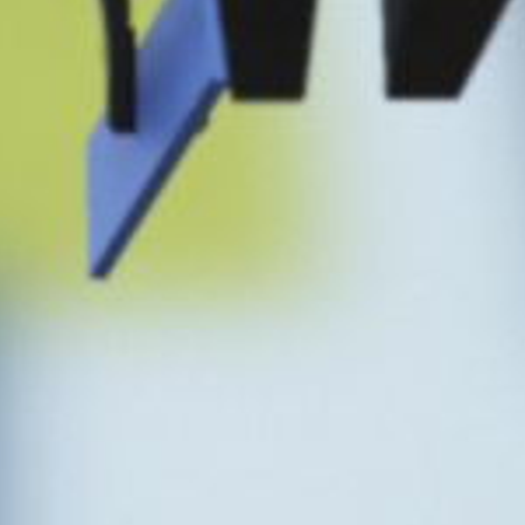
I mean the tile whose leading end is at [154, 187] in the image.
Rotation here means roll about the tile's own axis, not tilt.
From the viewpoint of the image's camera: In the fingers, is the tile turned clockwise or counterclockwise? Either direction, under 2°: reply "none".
clockwise
